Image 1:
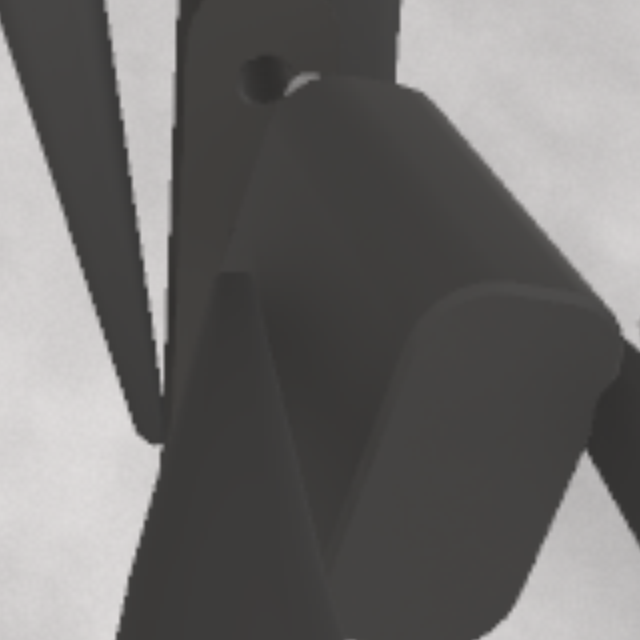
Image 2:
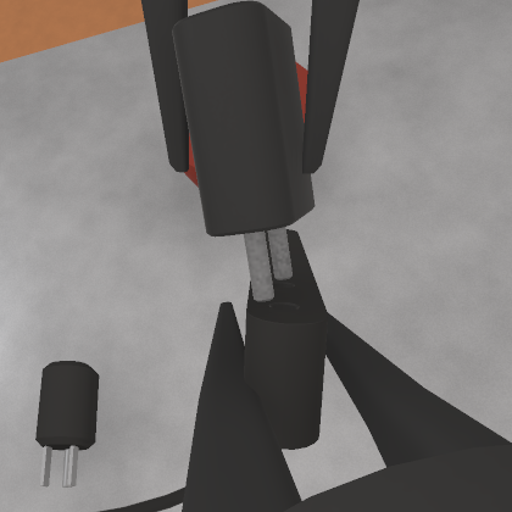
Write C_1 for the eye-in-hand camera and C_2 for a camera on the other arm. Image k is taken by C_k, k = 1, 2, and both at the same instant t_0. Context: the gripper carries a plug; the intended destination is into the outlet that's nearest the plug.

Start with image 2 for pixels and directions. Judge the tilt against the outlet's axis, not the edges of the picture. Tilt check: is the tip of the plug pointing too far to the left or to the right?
right

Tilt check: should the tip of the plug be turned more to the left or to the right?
left

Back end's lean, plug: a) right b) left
b

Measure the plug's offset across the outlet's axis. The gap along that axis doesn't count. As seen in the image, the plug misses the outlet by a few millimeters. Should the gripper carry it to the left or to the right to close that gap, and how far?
To the right, 1.9 mm

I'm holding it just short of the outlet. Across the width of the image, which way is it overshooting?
To the left.

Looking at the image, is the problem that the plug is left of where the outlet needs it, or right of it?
It's left of it.
